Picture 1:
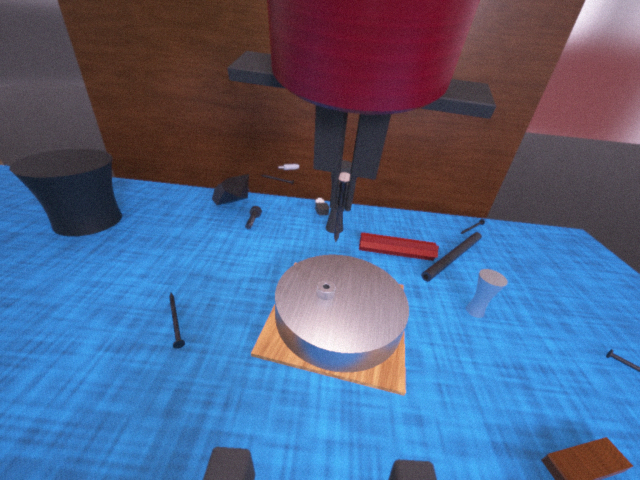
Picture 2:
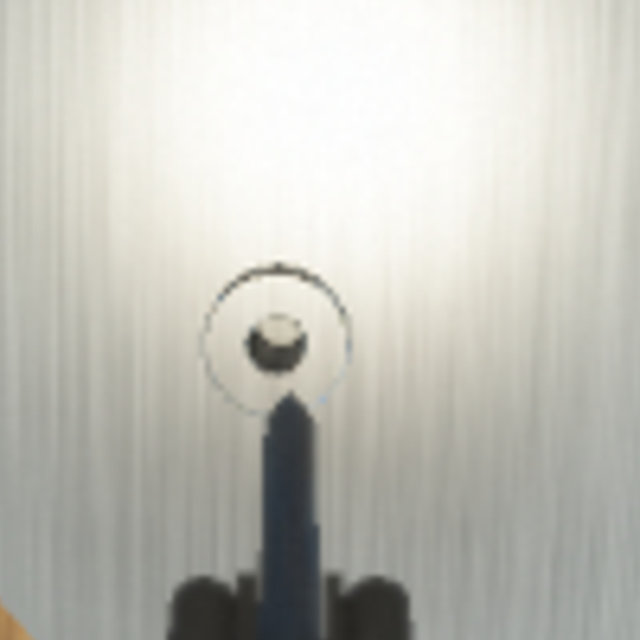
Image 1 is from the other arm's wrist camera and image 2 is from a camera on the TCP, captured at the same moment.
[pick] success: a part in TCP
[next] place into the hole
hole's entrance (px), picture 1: (326, 286)
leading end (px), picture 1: (335, 242)
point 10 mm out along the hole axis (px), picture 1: (327, 277)
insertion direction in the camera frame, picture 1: [-0.08, 0.83, 0.56]
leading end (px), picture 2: (289, 394)
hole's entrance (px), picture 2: (276, 345)
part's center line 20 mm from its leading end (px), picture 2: (290, 518)
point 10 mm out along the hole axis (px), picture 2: (272, 359)
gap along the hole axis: 44.2 mm
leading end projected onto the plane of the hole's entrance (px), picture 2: (299, 322)
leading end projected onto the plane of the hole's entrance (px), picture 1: (329, 284)
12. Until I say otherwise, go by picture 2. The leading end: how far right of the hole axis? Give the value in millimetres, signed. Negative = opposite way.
2.5
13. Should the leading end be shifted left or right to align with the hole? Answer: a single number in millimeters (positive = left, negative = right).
2.5
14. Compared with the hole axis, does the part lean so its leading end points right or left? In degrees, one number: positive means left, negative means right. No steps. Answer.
1
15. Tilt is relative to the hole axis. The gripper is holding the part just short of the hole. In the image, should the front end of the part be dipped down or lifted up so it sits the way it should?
down
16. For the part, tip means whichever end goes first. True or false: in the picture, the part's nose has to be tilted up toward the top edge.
False
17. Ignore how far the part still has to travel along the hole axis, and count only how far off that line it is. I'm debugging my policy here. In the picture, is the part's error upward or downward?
Upward
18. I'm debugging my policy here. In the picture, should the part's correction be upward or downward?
Downward
